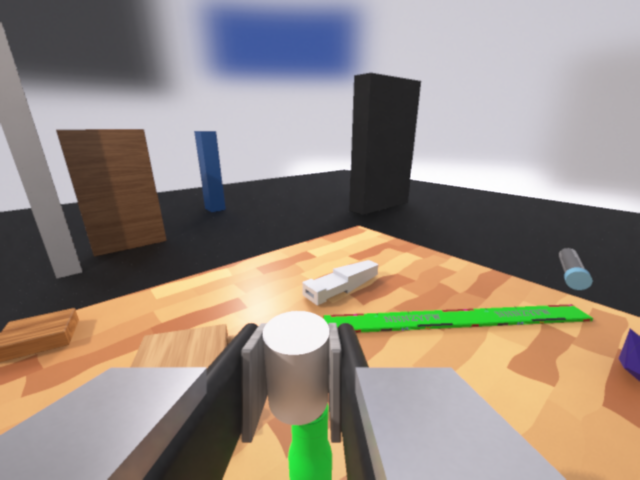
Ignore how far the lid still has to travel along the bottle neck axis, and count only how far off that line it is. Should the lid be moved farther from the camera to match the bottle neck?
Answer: Yes
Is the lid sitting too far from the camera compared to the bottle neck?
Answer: No
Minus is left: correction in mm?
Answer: 3.2 mm
